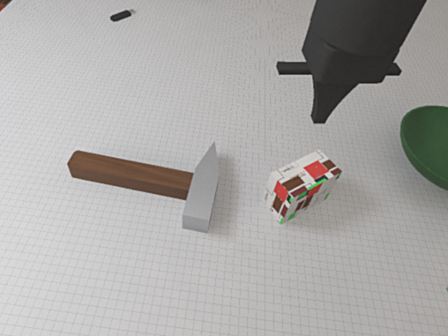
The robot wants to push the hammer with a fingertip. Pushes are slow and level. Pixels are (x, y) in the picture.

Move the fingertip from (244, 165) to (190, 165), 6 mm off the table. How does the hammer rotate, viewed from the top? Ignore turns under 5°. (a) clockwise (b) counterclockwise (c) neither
b
